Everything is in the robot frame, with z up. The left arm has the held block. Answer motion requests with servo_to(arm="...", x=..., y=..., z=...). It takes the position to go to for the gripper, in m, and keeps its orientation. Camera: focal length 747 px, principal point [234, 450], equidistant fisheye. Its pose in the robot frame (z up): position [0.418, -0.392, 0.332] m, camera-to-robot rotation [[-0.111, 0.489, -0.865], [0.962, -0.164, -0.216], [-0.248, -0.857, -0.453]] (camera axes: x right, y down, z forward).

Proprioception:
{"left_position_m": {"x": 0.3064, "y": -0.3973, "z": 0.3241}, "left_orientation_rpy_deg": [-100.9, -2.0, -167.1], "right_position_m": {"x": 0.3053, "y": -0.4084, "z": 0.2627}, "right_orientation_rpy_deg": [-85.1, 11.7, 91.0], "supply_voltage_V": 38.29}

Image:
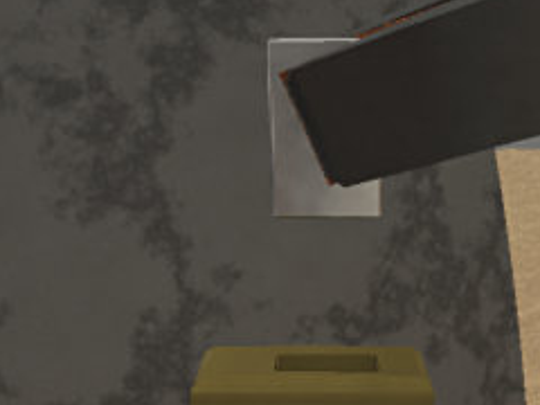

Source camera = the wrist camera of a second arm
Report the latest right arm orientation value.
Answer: [-85.1, 11.7, 91.0]
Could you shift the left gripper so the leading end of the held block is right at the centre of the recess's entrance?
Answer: servo_to(arm="left", x=0.3067, y=-0.4022, z=0.3004)
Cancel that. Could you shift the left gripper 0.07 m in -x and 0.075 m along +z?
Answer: servo_to(arm="left", x=0.2364, y=-0.3973, z=0.3991)
